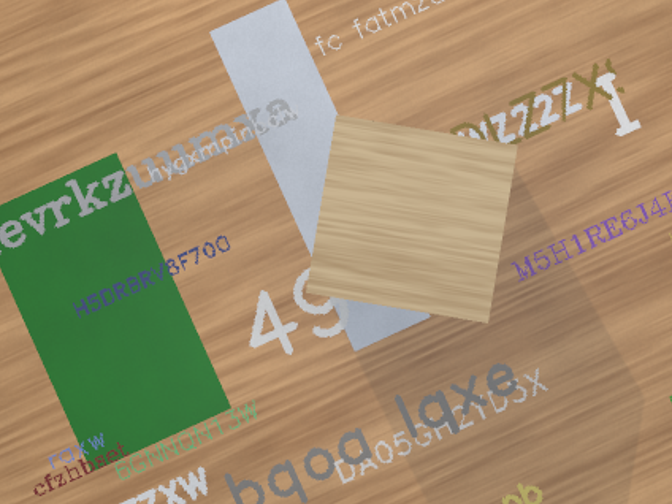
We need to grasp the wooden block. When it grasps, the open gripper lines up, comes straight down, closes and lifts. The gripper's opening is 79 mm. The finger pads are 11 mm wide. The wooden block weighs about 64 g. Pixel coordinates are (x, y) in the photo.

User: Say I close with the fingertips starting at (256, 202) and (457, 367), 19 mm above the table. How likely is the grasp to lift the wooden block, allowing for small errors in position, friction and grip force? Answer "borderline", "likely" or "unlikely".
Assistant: unlikely
